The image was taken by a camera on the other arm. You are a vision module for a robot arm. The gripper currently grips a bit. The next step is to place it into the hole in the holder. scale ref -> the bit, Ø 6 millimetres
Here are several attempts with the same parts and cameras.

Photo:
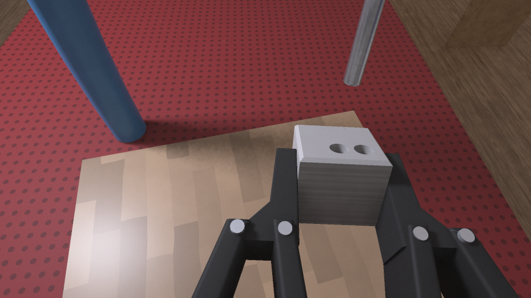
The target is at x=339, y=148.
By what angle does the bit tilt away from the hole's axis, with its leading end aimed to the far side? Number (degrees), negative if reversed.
-4
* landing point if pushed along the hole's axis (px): x=339, y=148
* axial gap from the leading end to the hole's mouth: 25 mm

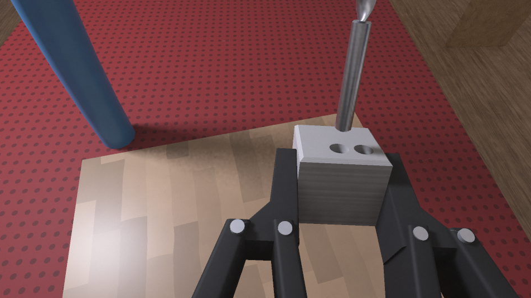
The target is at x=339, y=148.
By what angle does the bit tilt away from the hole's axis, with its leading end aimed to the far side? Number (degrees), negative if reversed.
0
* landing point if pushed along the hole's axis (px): x=339, y=148
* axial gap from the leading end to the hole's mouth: 8 mm

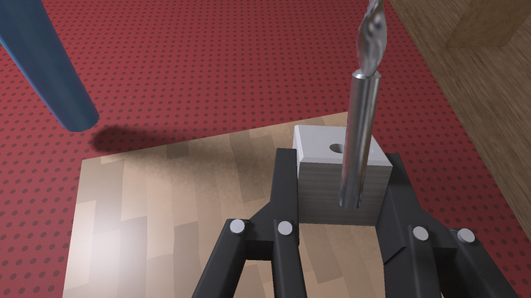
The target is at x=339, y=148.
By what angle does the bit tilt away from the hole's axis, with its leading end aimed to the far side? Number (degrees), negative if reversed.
4
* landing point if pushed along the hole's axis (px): x=348, y=207
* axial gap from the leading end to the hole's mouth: 1 mm

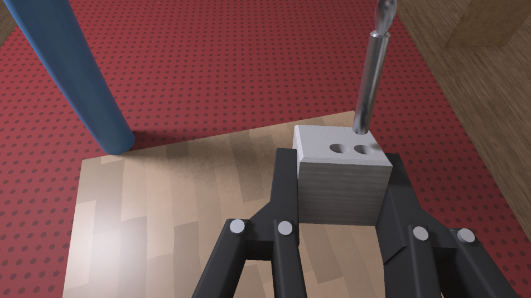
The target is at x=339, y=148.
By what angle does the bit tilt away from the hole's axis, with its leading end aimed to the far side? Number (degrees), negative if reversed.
11
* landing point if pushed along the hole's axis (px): x=356, y=145
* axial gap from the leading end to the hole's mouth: 6 mm

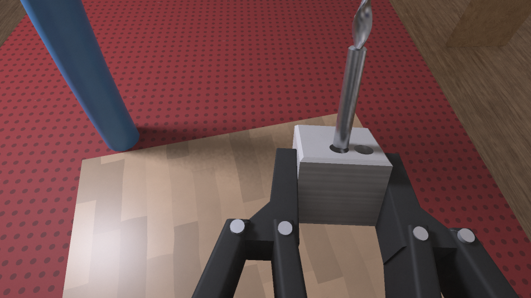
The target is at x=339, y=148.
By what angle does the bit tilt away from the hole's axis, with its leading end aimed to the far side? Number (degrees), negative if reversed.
2
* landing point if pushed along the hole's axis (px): x=340, y=146
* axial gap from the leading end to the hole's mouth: 0 mm

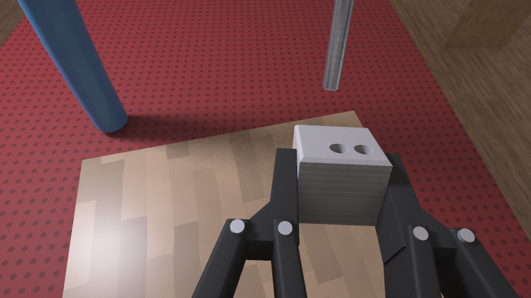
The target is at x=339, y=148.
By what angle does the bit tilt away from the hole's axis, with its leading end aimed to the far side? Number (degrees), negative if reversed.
-2
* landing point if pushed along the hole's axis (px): x=322, y=143
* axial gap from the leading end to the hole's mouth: 22 mm

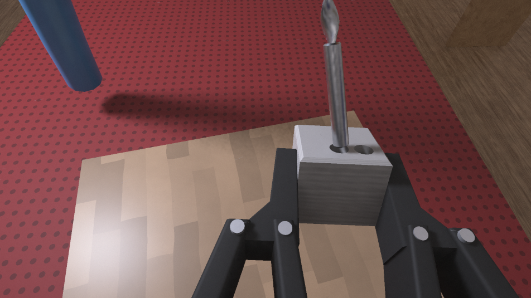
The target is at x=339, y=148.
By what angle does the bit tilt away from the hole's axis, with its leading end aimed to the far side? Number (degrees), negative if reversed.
-4
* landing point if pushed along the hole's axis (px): x=340, y=148
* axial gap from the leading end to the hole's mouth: 2 mm

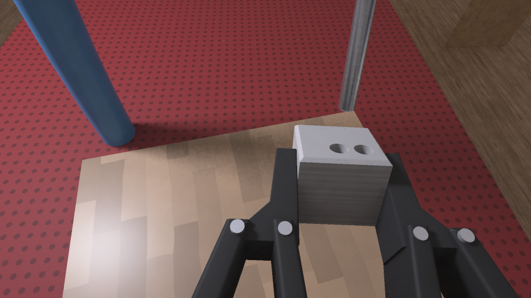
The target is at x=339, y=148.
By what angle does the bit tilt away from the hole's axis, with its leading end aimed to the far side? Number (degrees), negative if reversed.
0
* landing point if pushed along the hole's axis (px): x=339, y=148
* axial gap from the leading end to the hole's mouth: 16 mm
